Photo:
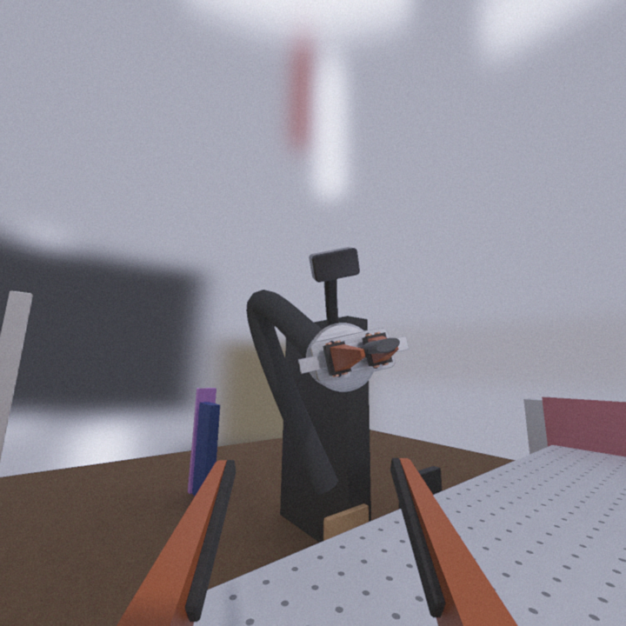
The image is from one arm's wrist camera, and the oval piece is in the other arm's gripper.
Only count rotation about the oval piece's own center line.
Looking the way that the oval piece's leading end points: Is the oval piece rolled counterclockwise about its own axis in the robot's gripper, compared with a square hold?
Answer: no
